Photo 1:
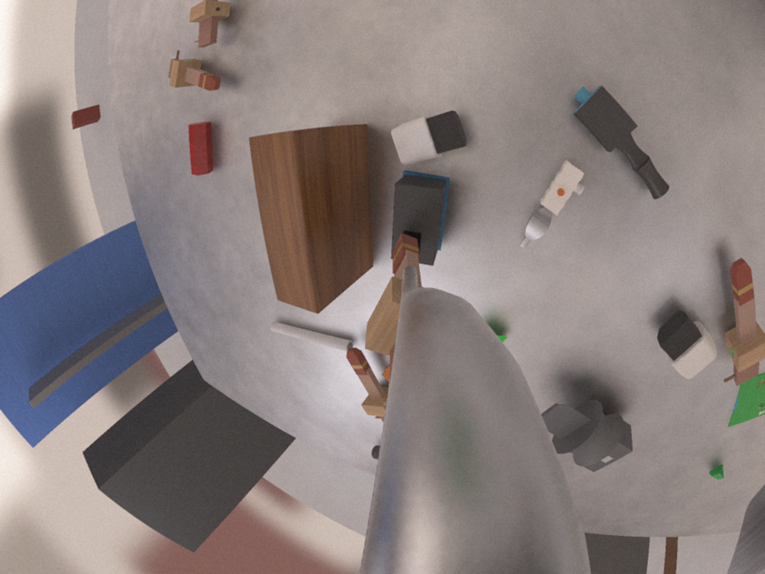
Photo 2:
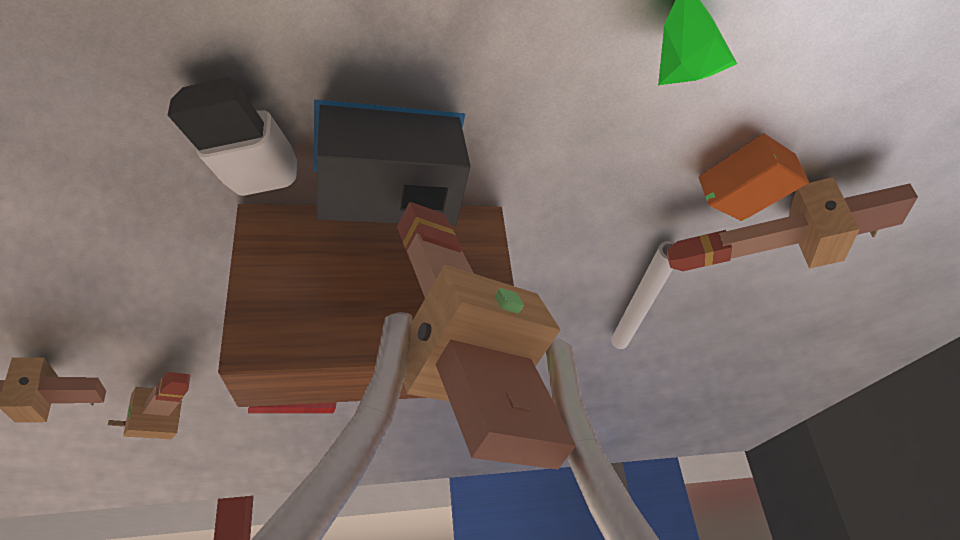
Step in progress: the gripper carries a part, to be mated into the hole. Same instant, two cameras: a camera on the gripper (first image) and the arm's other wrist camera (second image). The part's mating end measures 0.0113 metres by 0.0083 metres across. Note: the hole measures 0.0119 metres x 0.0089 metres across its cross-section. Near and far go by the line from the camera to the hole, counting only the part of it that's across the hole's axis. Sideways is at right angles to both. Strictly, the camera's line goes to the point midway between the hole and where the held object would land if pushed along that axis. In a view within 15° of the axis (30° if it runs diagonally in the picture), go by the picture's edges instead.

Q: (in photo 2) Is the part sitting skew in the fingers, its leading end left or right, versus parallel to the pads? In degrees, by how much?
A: 16° left
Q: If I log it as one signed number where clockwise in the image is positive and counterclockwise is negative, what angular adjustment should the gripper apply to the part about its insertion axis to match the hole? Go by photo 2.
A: -21°
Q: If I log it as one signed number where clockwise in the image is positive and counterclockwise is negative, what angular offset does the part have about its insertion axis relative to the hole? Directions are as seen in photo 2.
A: 21°
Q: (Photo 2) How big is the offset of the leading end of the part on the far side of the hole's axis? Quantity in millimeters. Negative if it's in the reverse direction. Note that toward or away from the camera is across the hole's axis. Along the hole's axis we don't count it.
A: 2.9
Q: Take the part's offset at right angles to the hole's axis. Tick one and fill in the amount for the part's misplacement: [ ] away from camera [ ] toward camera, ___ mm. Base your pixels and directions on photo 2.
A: Away from camera, 2.9 mm
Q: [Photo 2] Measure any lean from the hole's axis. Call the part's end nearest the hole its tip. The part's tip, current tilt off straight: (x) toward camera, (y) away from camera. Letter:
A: y
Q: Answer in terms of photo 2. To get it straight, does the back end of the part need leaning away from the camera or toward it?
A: Away from the camera
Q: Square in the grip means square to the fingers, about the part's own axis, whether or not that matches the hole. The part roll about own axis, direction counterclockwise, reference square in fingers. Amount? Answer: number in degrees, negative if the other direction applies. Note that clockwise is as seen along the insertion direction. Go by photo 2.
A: -17
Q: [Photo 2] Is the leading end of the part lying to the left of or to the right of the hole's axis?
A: left
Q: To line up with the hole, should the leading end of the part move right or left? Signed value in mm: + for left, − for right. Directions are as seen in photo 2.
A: -2.3
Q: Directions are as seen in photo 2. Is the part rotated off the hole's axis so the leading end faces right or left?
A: left
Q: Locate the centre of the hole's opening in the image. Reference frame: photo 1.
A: [411, 242]
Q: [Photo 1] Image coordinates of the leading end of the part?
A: [404, 240]
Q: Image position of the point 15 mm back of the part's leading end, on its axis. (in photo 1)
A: [405, 256]
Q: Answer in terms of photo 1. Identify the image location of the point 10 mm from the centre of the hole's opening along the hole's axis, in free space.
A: [407, 250]
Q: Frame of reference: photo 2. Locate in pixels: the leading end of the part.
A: [417, 212]
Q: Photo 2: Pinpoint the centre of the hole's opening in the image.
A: [424, 199]
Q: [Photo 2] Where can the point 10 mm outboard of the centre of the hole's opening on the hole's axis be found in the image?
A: [427, 222]
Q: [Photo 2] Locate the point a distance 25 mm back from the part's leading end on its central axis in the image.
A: [438, 258]
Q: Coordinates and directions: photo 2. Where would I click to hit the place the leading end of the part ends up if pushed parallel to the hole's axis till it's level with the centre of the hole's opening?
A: [416, 207]
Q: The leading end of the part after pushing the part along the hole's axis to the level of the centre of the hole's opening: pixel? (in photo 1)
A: [405, 238]
